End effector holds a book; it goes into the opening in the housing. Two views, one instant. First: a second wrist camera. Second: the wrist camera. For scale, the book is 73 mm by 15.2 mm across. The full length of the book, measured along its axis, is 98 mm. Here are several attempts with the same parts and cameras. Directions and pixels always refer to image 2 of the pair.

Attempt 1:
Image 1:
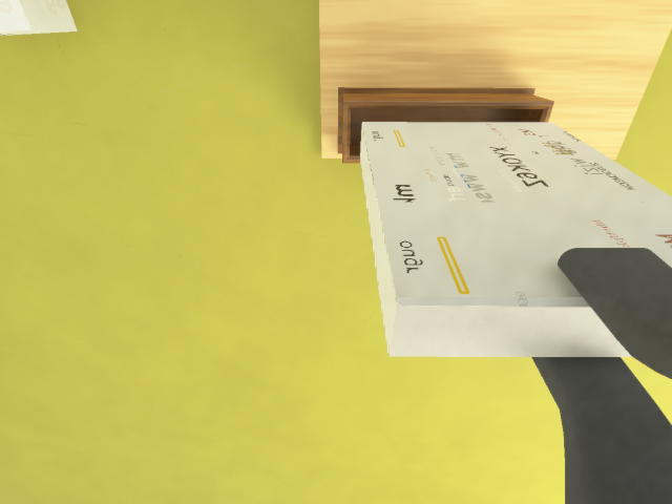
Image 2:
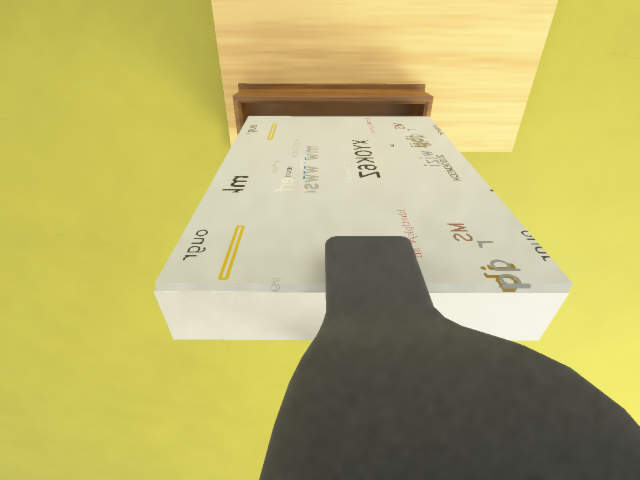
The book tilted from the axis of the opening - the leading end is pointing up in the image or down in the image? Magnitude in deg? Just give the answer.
5° up
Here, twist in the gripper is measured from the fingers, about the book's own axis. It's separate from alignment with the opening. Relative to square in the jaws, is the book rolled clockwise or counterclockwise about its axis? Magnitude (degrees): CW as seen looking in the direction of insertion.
0°
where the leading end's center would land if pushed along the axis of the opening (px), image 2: [337, 131]
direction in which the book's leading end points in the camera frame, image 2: [0.00, -0.60, 0.80]

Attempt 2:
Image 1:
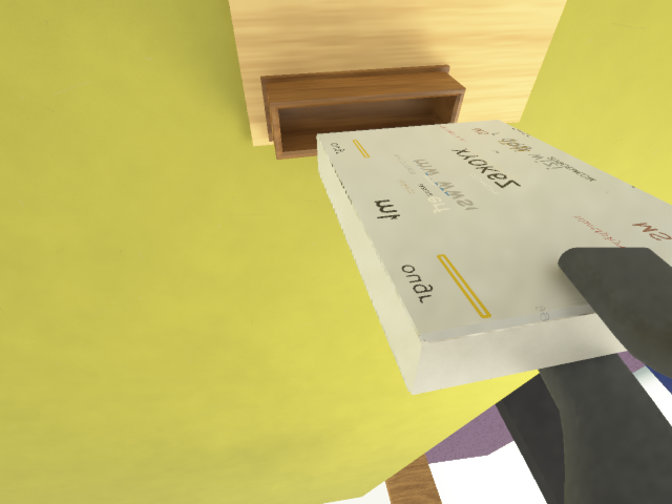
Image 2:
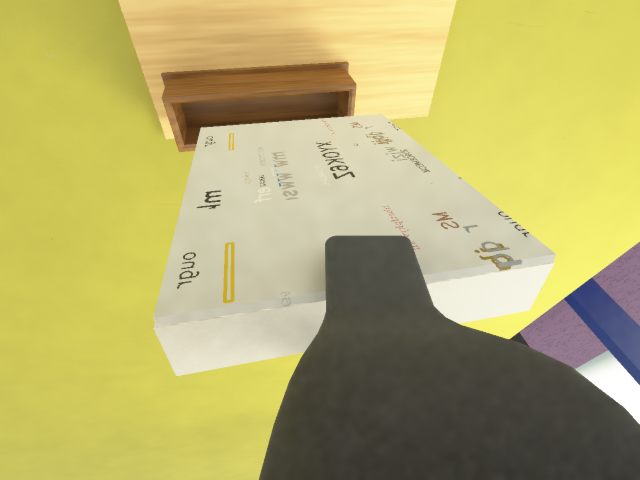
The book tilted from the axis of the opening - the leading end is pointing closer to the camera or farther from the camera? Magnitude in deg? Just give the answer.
9° farther
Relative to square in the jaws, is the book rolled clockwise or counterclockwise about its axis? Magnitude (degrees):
1° counterclockwise
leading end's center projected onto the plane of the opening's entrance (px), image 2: [289, 117]
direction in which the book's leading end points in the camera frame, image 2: [-0.20, -0.58, 0.79]

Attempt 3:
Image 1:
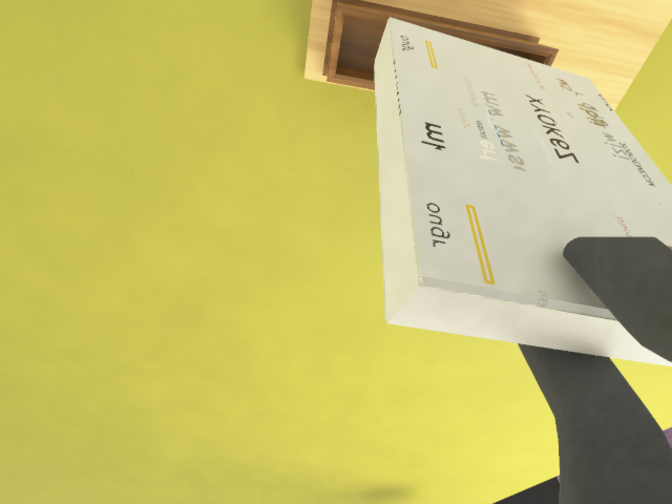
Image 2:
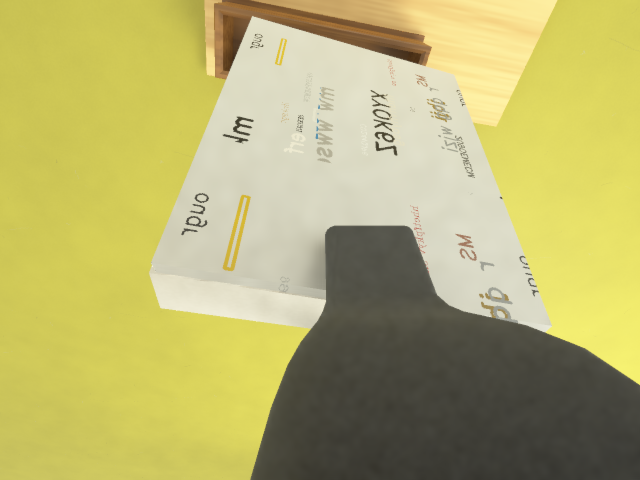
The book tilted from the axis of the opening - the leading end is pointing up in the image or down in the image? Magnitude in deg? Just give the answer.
16° up
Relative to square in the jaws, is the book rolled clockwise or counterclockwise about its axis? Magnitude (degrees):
14° clockwise
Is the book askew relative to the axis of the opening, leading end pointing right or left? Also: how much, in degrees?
2° right
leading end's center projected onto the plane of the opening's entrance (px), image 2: [349, 61]
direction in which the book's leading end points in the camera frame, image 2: [0.04, -0.80, 0.60]

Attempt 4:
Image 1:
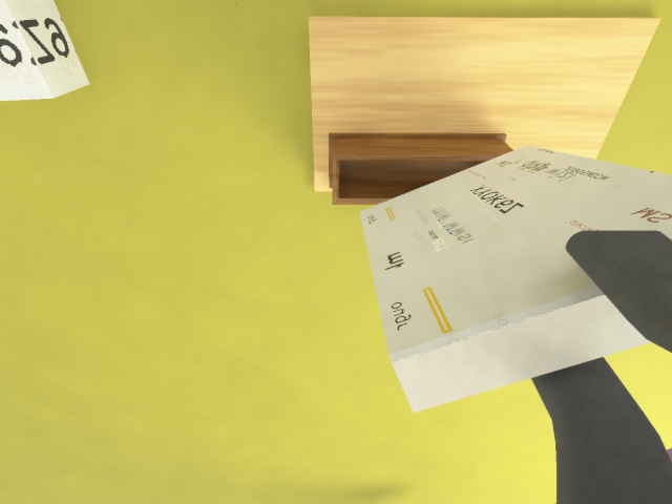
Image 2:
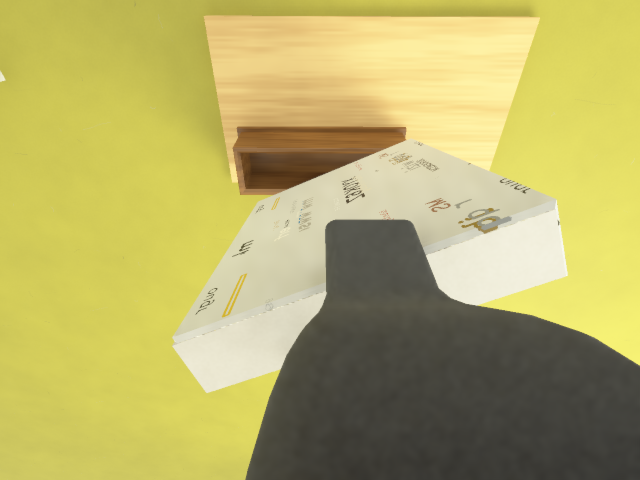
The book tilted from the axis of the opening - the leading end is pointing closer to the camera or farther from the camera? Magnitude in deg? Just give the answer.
14° farther
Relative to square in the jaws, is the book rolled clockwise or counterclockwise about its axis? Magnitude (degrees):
23° counterclockwise
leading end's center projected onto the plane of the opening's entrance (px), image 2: [336, 173]
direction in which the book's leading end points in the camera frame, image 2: [0.00, -0.38, 0.92]
